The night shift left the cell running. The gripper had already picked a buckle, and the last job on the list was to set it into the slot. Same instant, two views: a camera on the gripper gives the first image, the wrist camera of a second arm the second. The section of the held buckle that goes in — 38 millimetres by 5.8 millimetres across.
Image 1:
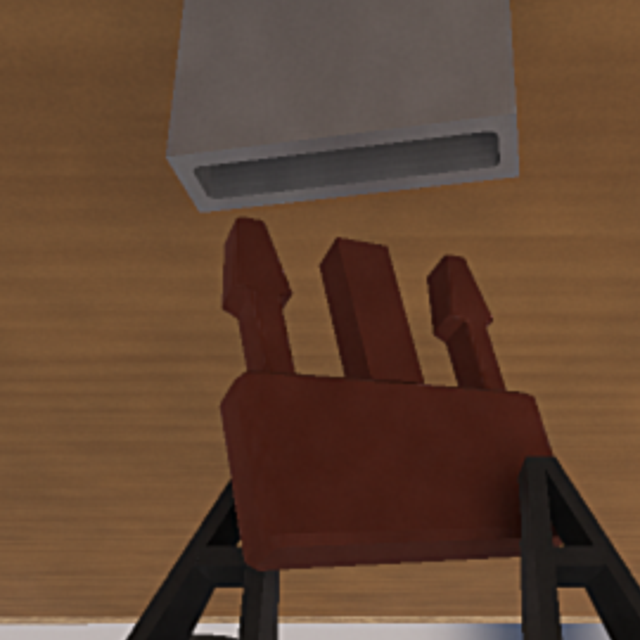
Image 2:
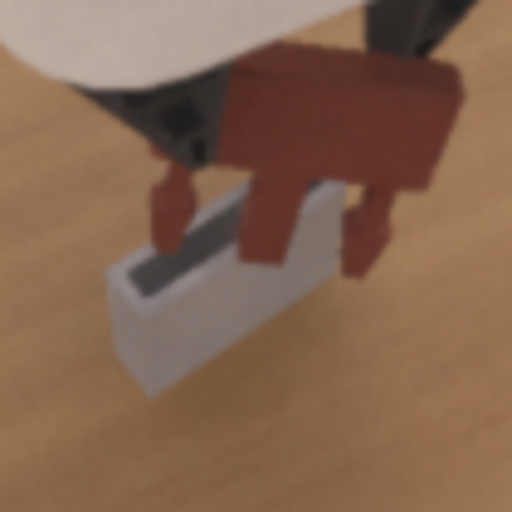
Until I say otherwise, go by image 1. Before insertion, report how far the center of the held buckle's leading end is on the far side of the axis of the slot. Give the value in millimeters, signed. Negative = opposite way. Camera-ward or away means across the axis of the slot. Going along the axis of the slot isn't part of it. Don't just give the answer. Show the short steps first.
Image 1: leading end at (352, 252), slot at (345, 167)
Image 2: leading end at (258, 251), slot at (227, 227)
Let g be the gap along the axis, d the offset away from image 1's camera, and s the offset to the right in image 1
s ≈ 1.2 mm
In image 1 it looks 10.7 mm out along the axis: 0.76 g + 0.65 d = 10.7
In image 2 it looks -3.9 mm out along the axis: 0.52 g - 0.78 d + 0.35 s = -3.9
Solving: g = 5.9 mm, d = 9.5 mm
=> 9.5
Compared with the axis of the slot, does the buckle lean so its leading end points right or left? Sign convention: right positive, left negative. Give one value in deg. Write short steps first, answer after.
Leading end at (352, 252)
30 mm back along its center line: (402, 451)
If it were straight, that would be at (347, 461)
The difference has a component of 53.7 px right
At about 8.26 px/mm, that's 53.7 / 8.26 = 6.5 mm
Its rear end leans asin(6.5 / 30) = 13° that way, so its leading end points left
=> -13
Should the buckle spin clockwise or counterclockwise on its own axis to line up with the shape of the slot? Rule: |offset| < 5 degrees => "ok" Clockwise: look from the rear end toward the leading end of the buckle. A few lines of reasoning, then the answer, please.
Across its leading end, its midline runs from (229, 231) to (456, 270)
Matched to the slot, that would run from (231, 289) to (475, 215)
So it's rolled about 39° clockwise
=> counterclockwise
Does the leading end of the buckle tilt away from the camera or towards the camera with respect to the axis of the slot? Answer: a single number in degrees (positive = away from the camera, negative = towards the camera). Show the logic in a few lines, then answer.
If it were straight, the buckle would be seen about 55° from end-on
It's seen about 52° from end-on
Its rear end leans 55 - 52 = 3° towards the camera, so its leading end points away from the camera
=> 3
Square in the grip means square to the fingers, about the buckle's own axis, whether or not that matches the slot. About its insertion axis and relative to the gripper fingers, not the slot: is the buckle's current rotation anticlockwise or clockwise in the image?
clockwise
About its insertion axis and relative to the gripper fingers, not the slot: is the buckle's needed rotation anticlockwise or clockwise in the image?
anticlockwise
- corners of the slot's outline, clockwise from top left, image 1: (190, 167), (497, 130), (500, 166), (209, 200)
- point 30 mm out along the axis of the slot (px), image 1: (339, 382)
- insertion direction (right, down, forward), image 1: [0.00, -0.94, 0.34]
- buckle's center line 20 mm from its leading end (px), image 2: (283, 169)
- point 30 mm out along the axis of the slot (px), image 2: (227, 123)
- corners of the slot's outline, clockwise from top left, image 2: (123, 273), (303, 157), (327, 181), (145, 300)
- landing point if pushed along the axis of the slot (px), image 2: (257, 270)
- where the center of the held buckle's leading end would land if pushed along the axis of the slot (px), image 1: (353, 215)
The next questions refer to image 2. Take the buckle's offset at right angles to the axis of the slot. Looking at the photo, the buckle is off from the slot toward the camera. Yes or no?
Yes
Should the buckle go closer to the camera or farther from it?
Farther
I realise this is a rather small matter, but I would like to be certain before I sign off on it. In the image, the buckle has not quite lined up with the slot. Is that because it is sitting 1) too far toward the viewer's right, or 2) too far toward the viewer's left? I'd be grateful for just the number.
1
